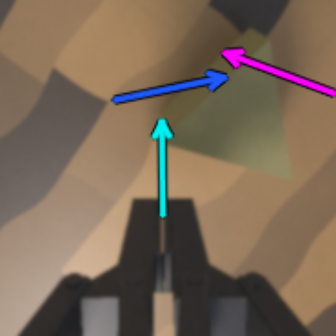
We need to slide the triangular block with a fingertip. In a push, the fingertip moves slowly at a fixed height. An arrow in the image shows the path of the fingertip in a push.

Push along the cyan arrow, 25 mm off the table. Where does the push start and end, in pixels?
From (162, 214) to (162, 121)

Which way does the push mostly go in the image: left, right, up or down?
up

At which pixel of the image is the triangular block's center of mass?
(232, 108)

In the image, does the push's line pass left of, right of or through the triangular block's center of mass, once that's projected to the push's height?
Left of it

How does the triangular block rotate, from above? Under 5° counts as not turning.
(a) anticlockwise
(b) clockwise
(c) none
b
